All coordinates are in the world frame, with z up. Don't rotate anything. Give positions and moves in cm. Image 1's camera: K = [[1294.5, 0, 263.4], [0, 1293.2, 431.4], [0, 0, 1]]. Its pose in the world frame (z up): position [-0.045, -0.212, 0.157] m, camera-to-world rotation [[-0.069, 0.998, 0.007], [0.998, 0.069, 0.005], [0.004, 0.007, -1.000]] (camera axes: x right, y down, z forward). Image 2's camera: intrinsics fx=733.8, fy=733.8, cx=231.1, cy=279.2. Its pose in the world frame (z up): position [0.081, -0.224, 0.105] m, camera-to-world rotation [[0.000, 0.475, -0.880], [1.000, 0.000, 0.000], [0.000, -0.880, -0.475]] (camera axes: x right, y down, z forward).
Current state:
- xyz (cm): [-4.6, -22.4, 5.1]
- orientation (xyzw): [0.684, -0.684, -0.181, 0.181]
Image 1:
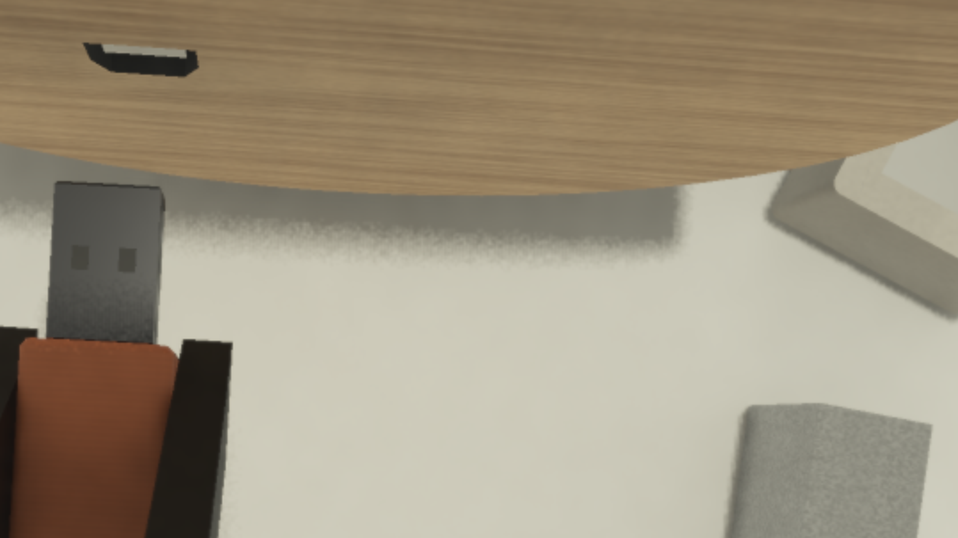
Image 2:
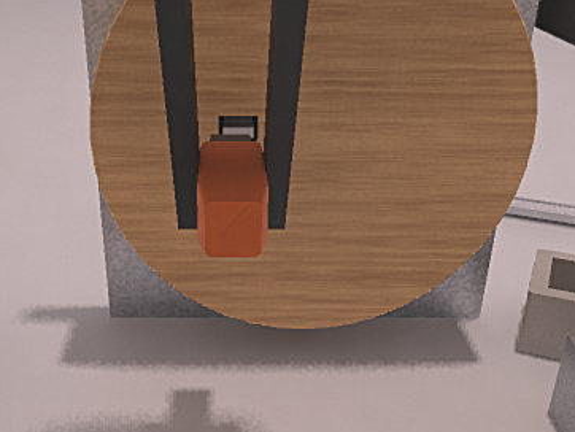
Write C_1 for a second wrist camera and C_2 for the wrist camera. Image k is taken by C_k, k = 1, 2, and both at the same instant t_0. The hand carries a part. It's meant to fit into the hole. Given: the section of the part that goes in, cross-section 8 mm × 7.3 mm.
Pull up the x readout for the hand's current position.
-4.6
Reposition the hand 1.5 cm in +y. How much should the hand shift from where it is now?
[0.0, 1.5, 0.0]
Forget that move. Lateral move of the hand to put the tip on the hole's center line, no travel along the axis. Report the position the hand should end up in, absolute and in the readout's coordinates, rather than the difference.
[-4.6, -22.2, 5.2]
